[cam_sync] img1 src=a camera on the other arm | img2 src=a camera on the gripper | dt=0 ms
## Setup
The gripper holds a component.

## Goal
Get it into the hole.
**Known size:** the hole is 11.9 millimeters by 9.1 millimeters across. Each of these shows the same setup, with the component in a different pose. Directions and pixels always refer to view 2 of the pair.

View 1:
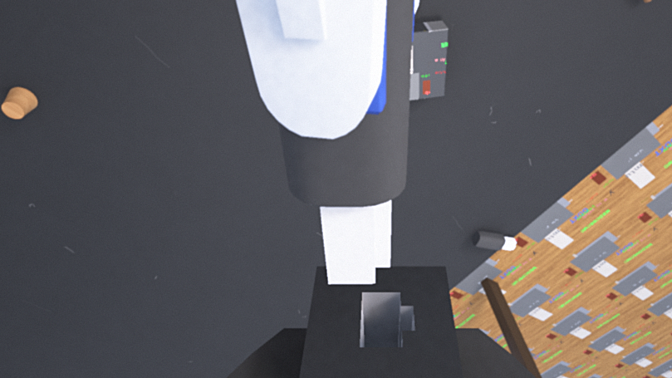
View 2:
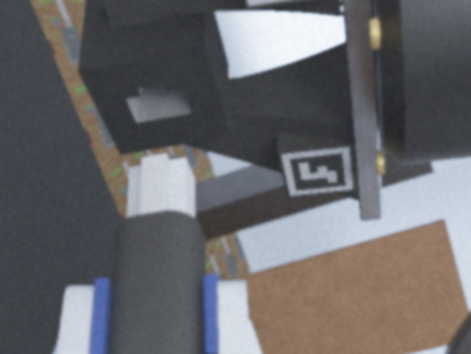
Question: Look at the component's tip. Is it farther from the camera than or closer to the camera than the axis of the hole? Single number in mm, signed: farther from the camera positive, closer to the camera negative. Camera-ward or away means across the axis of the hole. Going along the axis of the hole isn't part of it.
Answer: 4.1

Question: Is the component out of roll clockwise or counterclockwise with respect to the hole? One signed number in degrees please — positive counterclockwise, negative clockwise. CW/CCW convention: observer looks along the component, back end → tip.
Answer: 1

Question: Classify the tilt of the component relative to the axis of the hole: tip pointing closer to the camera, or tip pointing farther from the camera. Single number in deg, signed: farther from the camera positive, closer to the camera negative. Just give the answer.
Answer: 0

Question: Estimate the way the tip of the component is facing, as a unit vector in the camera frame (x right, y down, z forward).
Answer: [-0.03, -0.86, 0.51]

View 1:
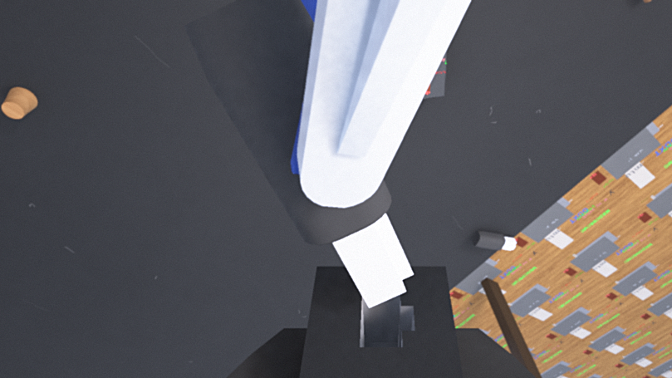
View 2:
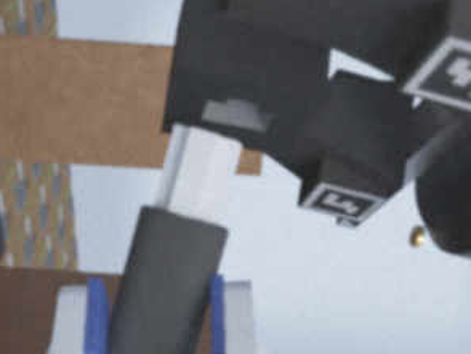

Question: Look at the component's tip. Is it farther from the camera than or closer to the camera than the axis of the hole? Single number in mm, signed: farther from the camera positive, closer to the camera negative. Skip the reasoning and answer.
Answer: -0.6

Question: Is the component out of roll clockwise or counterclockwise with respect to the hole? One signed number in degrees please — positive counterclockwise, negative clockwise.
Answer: 13

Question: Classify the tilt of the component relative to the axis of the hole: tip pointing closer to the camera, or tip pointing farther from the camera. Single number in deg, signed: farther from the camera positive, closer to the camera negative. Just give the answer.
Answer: -21

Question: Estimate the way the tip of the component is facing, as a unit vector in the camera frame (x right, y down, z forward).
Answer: [0.28, -0.95, -0.11]

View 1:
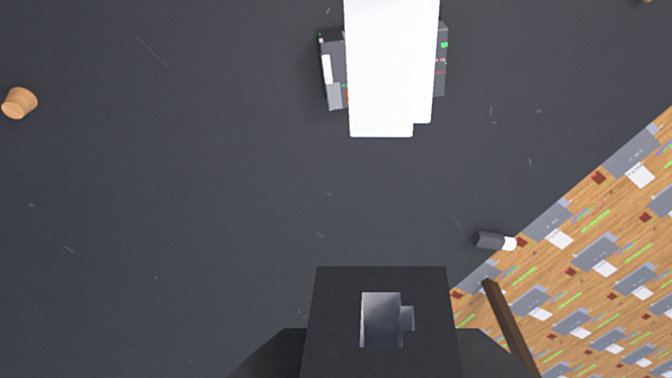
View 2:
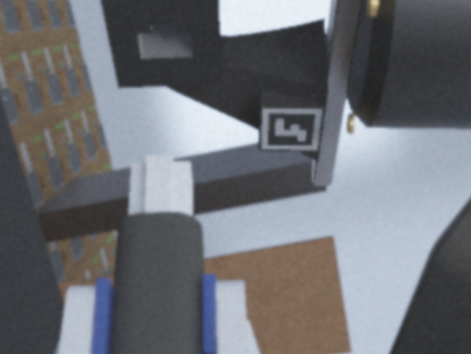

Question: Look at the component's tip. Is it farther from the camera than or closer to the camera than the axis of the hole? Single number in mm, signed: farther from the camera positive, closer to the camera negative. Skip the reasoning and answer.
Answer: 0.0

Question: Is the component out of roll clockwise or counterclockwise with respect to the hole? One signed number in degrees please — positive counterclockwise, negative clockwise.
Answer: 0

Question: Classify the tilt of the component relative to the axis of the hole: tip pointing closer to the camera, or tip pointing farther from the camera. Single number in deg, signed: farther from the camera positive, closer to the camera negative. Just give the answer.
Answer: 0

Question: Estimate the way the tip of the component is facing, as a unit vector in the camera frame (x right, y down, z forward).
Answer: [-0.03, -0.86, 0.51]

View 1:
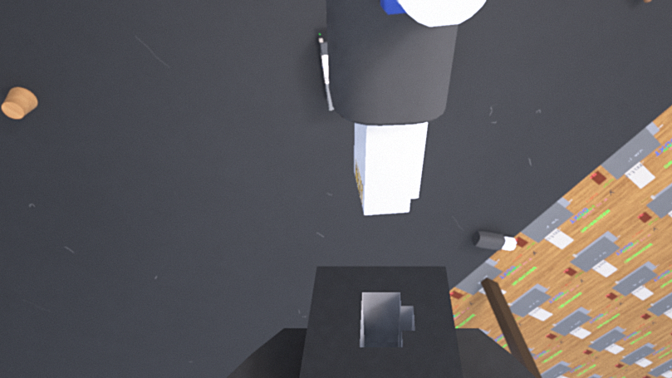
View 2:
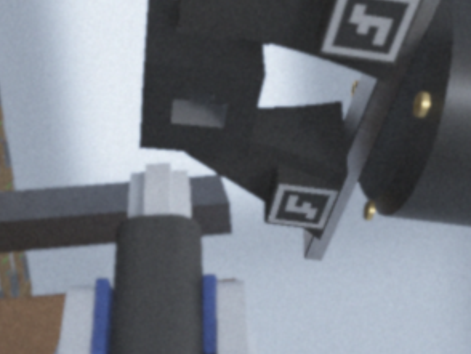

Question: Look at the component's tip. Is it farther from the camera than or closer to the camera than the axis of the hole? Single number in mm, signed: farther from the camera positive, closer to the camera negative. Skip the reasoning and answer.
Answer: -0.6

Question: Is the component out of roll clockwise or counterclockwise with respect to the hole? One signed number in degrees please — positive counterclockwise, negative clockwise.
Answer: 10

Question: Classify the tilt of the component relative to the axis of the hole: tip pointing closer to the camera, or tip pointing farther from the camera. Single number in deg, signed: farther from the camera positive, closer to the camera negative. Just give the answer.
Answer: 3

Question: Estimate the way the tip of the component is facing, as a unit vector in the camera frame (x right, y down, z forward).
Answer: [-0.04, -0.81, 0.58]

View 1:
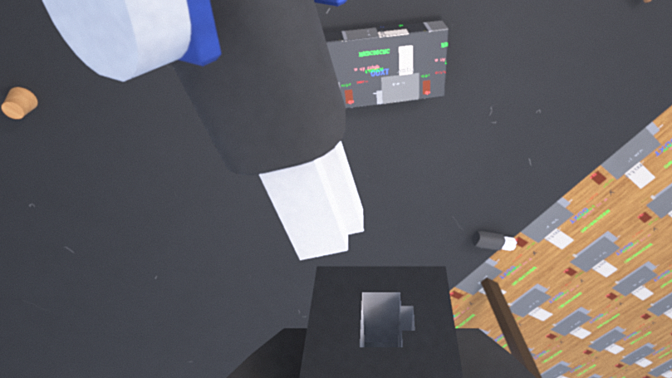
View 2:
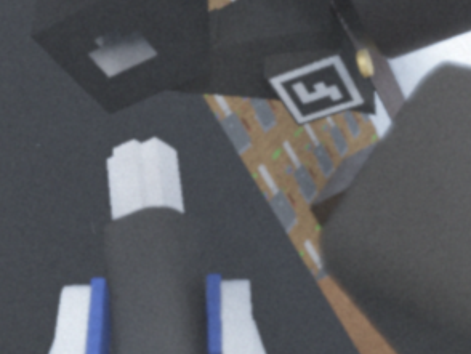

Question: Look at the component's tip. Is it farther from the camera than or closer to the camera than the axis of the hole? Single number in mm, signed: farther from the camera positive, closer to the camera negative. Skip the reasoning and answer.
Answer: 6.3

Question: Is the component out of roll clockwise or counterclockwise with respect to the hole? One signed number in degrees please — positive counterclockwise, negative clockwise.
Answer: 3

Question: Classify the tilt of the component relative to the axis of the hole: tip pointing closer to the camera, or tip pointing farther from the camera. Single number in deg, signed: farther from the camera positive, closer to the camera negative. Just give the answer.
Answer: -10

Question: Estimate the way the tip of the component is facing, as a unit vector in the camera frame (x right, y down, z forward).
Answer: [-0.13, -0.94, 0.31]
